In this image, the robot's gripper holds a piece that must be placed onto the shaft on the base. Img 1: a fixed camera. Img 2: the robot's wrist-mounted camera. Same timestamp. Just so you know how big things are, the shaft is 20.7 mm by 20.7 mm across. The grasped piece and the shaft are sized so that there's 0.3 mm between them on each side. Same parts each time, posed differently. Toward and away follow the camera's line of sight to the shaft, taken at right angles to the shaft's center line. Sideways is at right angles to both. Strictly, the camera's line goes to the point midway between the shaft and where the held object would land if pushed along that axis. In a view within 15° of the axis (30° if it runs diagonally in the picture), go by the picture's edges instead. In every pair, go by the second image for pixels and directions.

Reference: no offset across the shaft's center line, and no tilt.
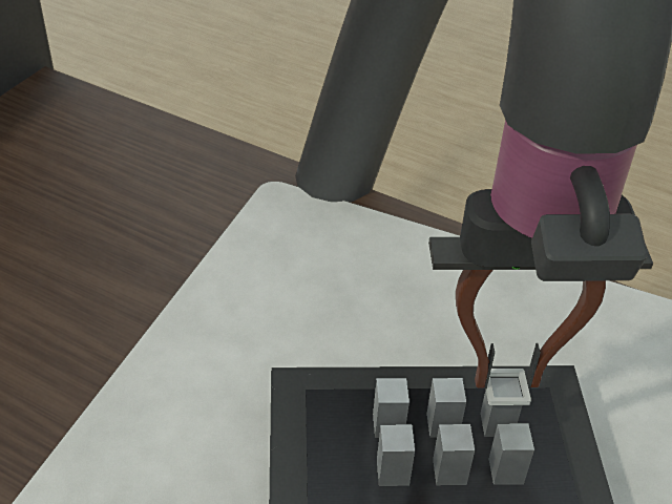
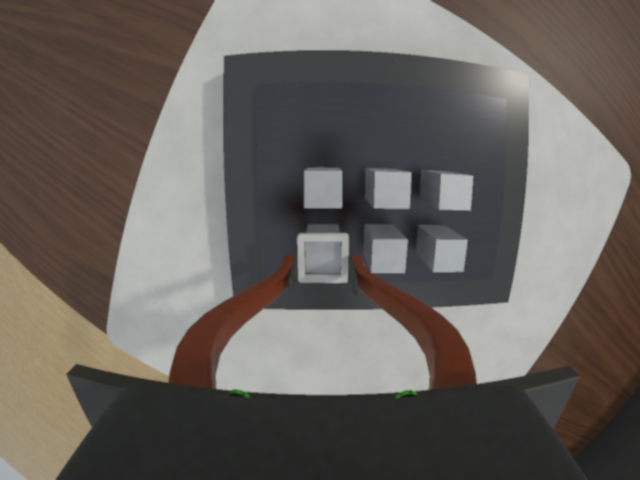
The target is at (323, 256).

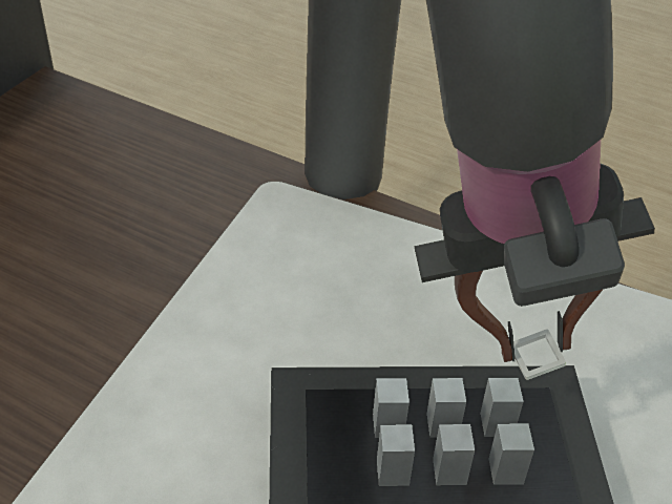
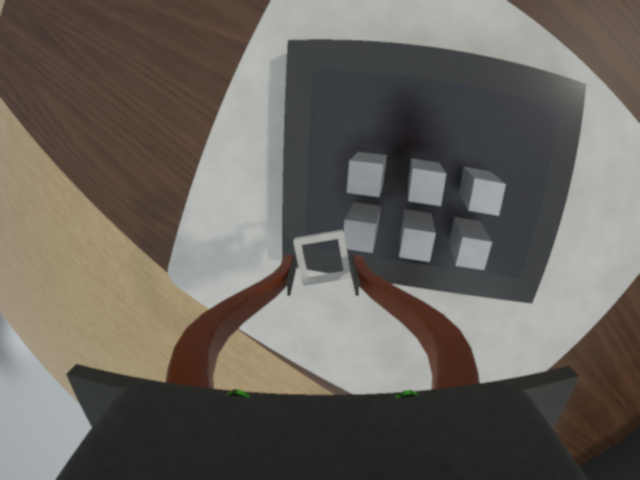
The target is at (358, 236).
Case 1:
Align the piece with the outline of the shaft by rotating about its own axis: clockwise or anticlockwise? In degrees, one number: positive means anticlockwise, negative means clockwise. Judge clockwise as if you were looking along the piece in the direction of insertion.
-14.3
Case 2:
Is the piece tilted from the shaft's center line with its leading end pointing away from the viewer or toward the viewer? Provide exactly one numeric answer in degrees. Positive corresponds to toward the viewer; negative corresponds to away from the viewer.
-12.9
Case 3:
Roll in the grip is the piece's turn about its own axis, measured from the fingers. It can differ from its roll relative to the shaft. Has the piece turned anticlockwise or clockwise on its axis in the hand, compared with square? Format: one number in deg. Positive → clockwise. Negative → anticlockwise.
-10.1

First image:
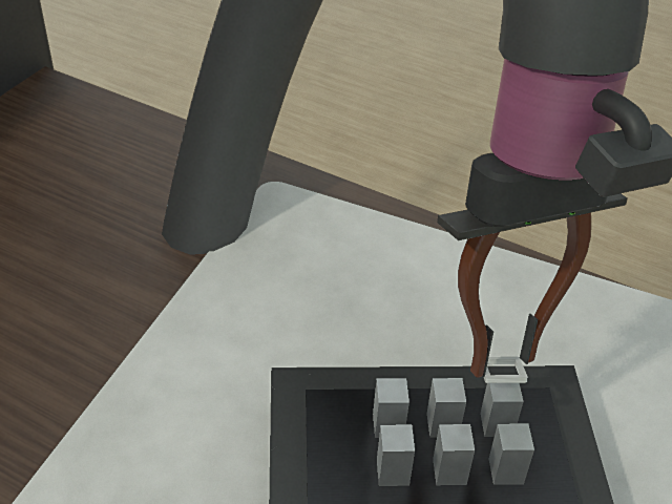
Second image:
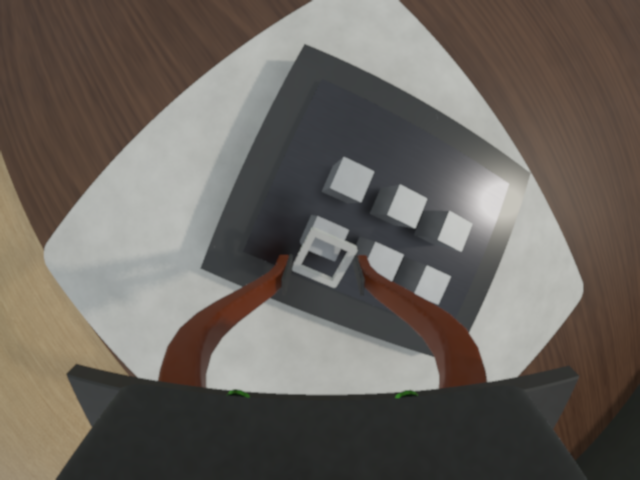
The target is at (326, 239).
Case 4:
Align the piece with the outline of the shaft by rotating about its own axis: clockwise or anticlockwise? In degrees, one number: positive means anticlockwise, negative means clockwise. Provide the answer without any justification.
0.7
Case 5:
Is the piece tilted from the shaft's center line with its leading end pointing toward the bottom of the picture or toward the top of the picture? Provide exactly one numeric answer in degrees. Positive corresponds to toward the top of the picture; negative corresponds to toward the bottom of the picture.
18.7
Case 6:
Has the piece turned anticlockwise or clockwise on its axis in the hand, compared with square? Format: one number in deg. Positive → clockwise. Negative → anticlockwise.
25.7

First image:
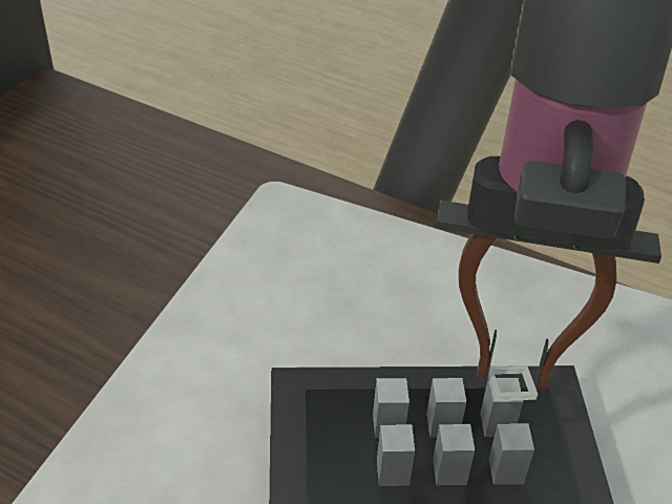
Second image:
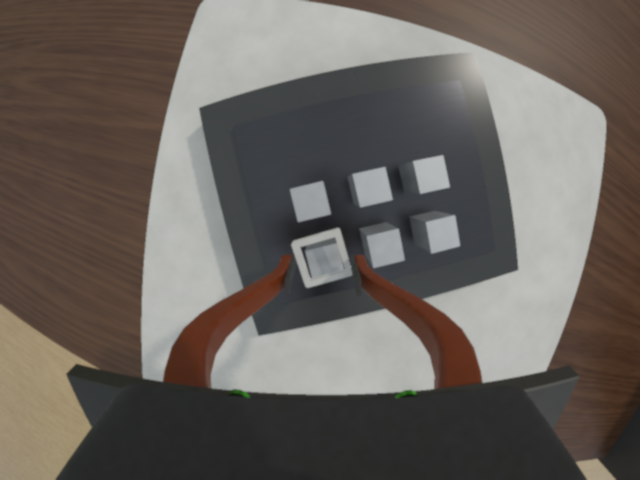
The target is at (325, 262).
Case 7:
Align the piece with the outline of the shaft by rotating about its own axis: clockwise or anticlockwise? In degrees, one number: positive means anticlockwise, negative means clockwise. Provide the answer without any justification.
-3.2
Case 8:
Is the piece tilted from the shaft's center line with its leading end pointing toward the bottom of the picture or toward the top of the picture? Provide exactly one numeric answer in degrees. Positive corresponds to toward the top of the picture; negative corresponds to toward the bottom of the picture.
6.3
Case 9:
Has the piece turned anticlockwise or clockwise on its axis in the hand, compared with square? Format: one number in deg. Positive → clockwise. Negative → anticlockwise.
-16.7
